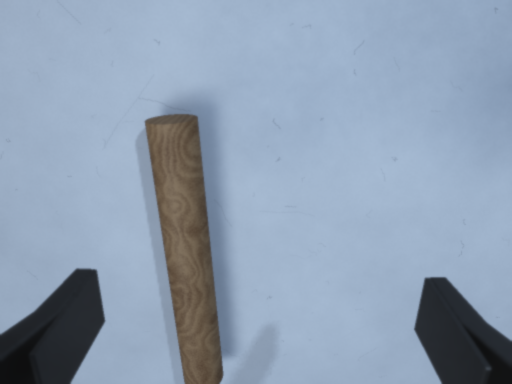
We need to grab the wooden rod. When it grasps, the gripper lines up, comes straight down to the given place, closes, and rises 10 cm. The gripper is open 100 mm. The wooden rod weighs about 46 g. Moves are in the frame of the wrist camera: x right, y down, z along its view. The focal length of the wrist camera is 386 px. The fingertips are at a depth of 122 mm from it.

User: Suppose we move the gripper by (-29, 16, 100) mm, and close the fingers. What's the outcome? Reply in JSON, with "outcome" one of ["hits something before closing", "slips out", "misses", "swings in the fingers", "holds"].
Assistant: {"outcome": "holds"}

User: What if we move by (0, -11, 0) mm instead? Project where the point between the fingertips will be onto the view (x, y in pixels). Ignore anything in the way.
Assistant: (259, 265)
